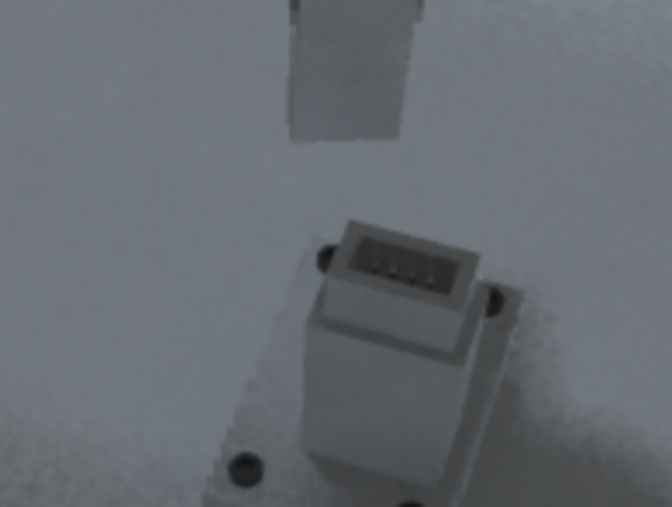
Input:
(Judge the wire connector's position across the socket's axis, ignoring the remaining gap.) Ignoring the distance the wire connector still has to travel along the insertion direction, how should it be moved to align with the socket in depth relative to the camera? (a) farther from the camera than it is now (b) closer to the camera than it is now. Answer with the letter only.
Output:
b
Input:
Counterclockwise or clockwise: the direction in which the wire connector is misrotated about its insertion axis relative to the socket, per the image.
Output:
counterclockwise
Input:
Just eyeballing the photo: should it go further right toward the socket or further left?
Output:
It should go further right.
